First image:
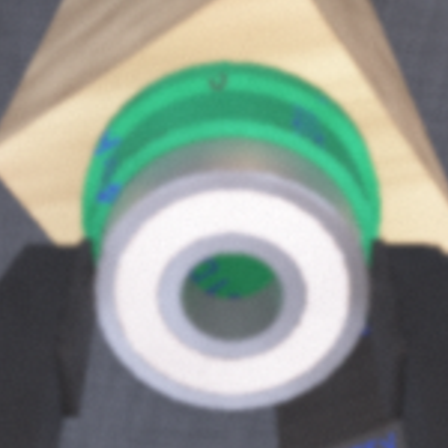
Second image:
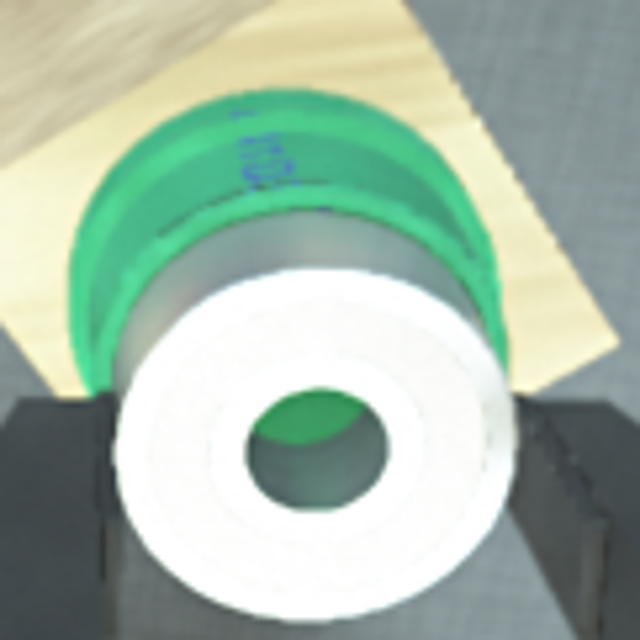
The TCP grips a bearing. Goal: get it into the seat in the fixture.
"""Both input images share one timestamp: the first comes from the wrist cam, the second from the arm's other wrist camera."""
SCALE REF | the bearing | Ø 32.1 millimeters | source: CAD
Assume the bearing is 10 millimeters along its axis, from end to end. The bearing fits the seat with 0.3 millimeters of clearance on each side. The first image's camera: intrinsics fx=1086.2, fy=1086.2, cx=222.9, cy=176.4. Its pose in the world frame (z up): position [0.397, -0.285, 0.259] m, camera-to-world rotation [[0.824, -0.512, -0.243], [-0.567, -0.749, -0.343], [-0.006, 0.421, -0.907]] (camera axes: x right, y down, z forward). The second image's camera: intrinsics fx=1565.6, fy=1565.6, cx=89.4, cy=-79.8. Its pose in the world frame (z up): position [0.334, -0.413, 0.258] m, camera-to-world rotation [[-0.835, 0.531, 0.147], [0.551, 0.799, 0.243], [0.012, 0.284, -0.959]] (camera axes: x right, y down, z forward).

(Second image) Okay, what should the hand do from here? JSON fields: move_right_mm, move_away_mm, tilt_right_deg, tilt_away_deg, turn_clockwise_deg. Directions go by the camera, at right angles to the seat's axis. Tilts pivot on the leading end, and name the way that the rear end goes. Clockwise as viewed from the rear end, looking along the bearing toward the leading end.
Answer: {"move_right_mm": 0.1, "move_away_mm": -0.1, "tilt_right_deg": 0, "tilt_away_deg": 0, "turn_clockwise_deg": 0}
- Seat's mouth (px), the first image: (231, 257)
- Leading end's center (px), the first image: (231, 256)
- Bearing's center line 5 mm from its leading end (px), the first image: (231, 277)
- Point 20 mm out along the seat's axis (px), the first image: (231, 347)
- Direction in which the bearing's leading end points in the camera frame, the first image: [0.00, -0.42, 0.91]
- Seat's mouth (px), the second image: (300, 379)
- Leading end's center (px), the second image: (300, 382)
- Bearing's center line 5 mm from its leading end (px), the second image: (308, 416)
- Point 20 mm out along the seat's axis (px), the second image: (339, 533)
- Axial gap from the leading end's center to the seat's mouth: 0.2 mm
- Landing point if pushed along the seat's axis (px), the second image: (300, 380)
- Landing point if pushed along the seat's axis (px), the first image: (231, 255)
